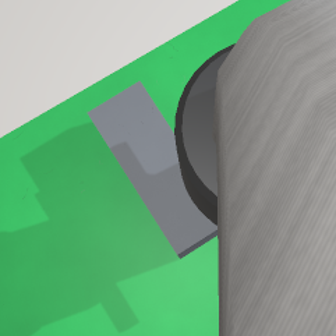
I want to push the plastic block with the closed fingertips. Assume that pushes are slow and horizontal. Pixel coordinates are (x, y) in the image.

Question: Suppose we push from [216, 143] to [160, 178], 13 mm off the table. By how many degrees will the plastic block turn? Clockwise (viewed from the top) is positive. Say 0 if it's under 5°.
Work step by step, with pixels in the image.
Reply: In the image, it goes mostly left.
The center of mass is at [161, 174].
The push's line passes through the center of mass.
Pushing left, through the center of mass, slides it with almost no turn.
Answer: 0
